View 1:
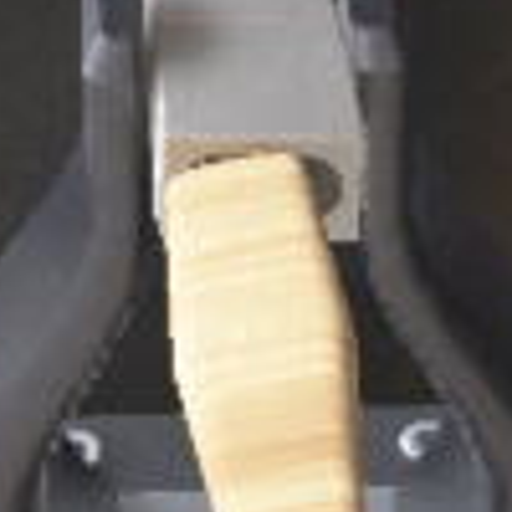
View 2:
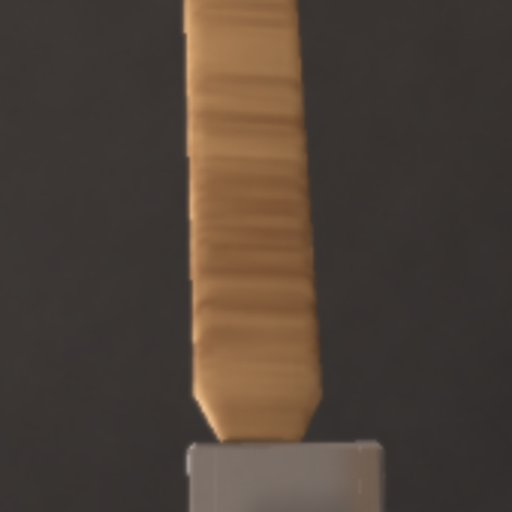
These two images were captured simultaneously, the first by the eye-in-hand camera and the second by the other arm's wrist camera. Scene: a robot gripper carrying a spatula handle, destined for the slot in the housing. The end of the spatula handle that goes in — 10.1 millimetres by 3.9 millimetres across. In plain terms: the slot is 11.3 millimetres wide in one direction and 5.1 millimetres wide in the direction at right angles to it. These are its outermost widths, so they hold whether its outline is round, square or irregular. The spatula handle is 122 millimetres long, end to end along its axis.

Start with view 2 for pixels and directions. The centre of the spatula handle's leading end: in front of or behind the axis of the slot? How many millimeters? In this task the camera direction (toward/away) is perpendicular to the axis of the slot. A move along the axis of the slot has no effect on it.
1.2 mm behind

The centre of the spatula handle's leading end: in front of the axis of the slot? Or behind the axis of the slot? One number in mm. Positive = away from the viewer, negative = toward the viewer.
1.2

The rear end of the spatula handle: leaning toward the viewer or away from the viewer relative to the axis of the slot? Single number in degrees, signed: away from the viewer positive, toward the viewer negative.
14

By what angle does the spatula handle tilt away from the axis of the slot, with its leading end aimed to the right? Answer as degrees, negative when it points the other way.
1

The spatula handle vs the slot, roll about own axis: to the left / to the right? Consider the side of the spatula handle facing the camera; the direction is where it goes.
right
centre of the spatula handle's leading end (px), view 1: (235, 176)
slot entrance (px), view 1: (263, 188)
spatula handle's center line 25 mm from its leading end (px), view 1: (251, 274)
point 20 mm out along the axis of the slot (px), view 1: (285, 338)
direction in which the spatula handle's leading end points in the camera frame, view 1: [0.05, -0.11, 0.99]
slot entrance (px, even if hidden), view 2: (286, 447)
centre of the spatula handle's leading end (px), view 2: (260, 443)
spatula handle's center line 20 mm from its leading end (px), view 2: (250, 214)
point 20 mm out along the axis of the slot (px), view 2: (280, 193)
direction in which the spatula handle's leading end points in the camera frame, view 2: [0.01, 0.88, -0.47]
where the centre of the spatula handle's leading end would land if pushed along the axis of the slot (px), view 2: (260, 449)
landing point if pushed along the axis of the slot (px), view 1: (235, 174)
